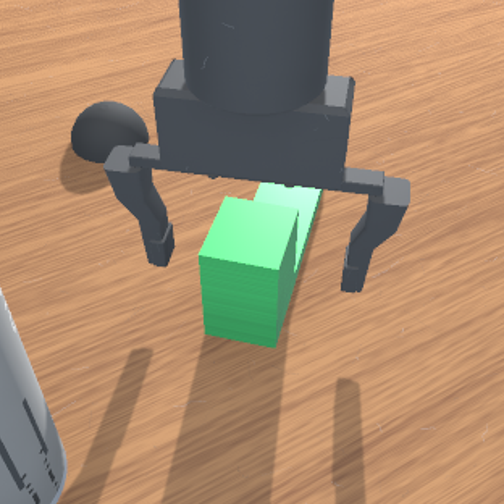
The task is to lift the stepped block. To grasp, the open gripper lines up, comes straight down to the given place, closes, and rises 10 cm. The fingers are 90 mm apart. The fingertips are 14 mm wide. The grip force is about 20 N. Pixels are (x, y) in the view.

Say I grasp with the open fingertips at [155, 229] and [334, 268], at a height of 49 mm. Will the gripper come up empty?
No.
